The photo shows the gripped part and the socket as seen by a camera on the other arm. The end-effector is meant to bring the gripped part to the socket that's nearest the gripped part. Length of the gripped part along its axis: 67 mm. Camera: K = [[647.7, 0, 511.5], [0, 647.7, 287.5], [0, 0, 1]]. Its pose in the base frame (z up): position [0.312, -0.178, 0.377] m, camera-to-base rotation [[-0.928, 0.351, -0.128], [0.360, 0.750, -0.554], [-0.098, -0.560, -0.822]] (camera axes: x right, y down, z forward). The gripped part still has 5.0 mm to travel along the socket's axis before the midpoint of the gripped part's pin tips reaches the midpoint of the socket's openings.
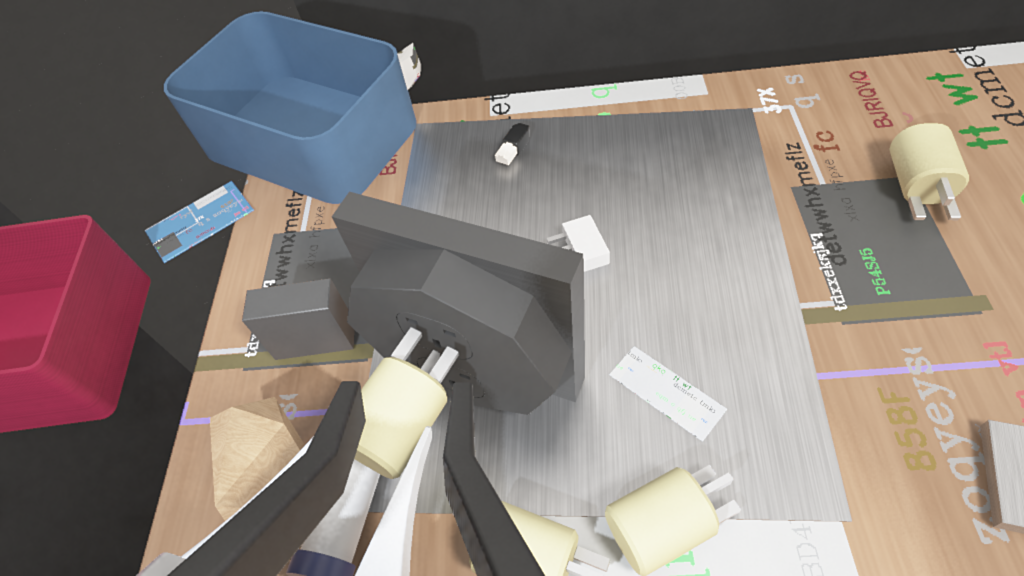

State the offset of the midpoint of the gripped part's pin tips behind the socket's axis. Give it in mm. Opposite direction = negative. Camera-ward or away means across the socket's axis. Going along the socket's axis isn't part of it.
0

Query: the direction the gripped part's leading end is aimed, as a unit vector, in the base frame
[-0.77, -0.64, 0.01]

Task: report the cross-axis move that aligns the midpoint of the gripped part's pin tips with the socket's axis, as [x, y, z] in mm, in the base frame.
[2.5, -2.4, 2.0]

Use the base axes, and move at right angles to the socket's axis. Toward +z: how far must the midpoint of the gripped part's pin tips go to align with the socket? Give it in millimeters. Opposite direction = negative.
2

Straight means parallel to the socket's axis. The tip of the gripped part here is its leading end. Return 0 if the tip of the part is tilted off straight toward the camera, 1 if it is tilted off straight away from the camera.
0

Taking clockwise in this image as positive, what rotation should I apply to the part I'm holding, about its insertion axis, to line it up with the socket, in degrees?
-8°

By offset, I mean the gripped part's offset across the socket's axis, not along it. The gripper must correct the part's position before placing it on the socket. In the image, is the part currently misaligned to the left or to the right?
To the right

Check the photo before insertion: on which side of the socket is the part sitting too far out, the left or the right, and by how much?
The right, 4 mm

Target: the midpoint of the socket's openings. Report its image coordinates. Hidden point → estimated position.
[434, 336]

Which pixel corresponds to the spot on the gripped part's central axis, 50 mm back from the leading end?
[382, 429]

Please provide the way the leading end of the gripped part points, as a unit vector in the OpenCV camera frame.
[0.48, -0.75, 0.45]

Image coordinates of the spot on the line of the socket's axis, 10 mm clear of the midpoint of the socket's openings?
[425, 352]

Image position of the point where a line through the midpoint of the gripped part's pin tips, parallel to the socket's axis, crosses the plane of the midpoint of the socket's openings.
[440, 340]

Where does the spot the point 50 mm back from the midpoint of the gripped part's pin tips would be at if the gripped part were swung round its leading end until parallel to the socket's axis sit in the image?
[391, 433]
